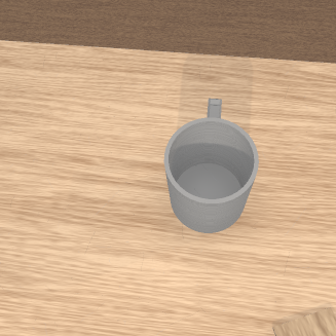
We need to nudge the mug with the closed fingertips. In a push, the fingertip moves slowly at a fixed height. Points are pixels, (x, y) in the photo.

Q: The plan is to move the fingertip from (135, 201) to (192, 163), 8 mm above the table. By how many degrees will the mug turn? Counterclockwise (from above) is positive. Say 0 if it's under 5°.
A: -29
